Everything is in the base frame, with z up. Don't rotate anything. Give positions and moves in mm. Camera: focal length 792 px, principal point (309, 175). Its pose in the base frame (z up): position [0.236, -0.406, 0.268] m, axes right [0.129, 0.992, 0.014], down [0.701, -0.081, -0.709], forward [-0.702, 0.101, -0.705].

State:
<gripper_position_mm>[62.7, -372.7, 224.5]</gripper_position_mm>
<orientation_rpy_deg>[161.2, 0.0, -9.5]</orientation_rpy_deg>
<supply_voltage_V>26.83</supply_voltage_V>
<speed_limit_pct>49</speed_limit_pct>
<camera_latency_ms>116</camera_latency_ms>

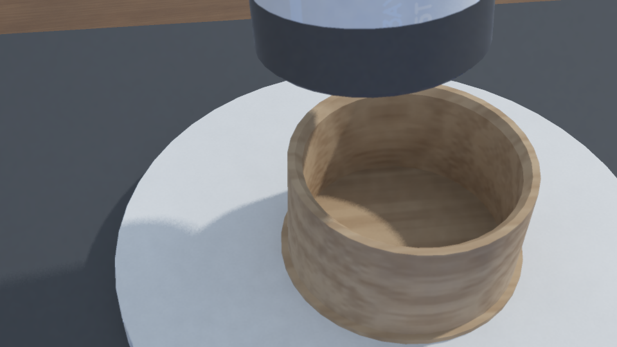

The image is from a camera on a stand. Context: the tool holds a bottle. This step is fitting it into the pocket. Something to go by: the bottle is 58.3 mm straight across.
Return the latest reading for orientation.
[161.2, 0.0, -9.5]
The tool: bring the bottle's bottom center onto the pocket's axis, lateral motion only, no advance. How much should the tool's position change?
[10.1, 11.6, 0.0]
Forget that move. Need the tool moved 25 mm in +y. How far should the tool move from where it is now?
[0.0, 25.0, 0.0]
